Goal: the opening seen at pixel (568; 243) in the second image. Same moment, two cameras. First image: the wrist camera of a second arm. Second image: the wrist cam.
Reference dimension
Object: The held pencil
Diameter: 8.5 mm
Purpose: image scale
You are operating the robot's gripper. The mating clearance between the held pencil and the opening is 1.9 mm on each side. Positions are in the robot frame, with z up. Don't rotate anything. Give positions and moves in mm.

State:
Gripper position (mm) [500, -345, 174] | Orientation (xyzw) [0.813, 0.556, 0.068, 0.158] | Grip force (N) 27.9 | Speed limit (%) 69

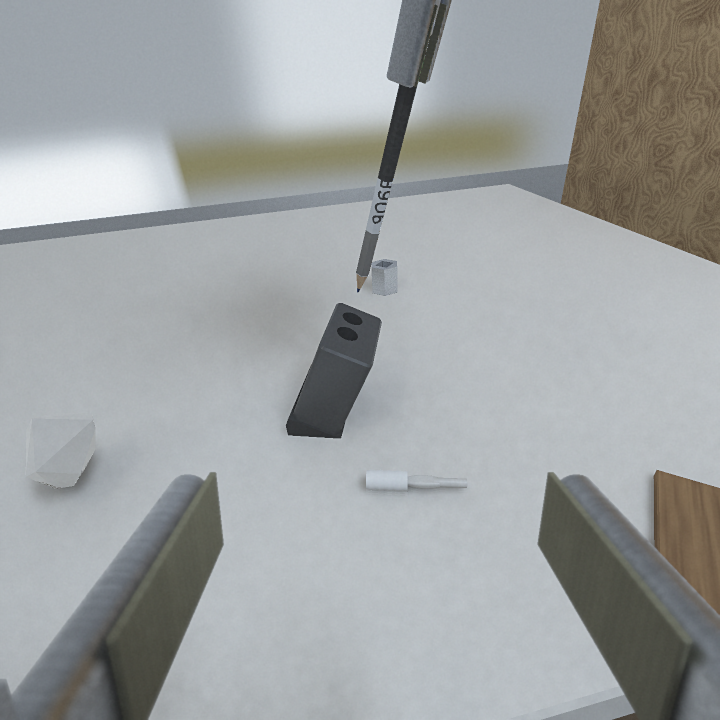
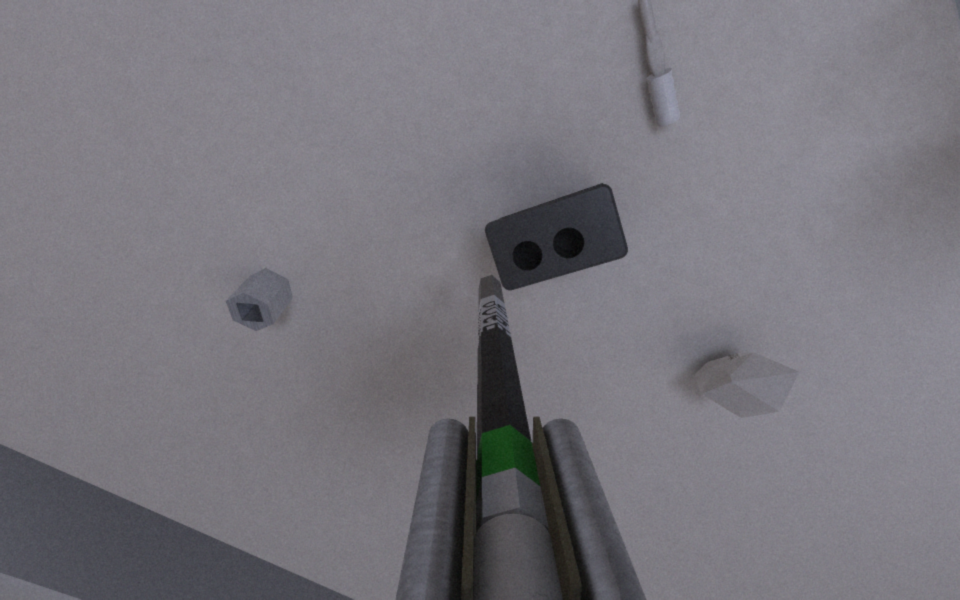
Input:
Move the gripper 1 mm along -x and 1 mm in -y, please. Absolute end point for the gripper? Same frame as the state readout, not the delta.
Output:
[499, -346, 174]

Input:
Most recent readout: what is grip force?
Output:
27.9 N
